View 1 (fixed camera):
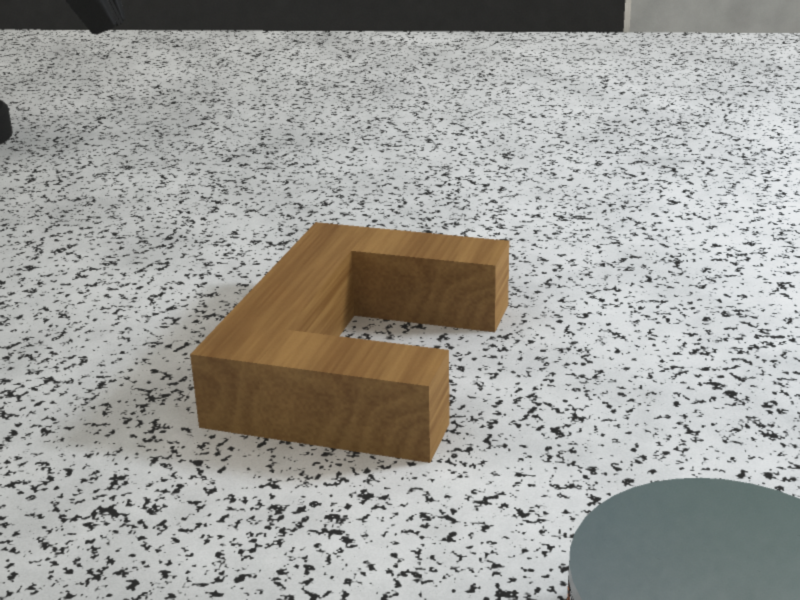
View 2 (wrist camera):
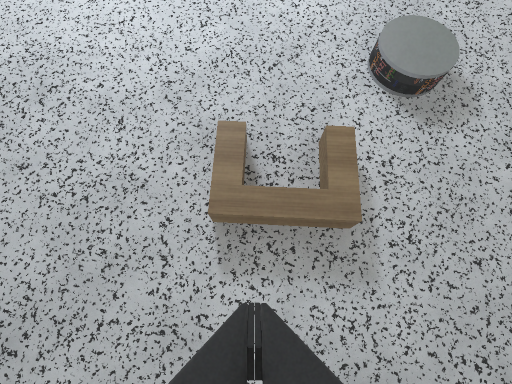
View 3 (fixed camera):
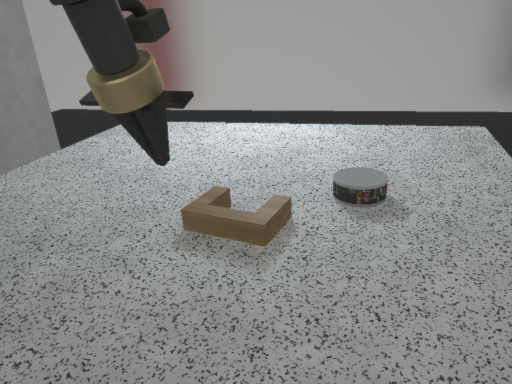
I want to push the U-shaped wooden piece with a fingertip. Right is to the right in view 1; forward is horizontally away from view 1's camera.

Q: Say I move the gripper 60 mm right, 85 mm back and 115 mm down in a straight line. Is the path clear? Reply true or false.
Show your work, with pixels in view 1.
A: Path of the gripper's tip: (110, 28) to (251, 364)
Height above the table: 131 mm to 16 mm
After 133 mm, a finger hits the U-shaped wooden piece at (224, 318).
Answer: false
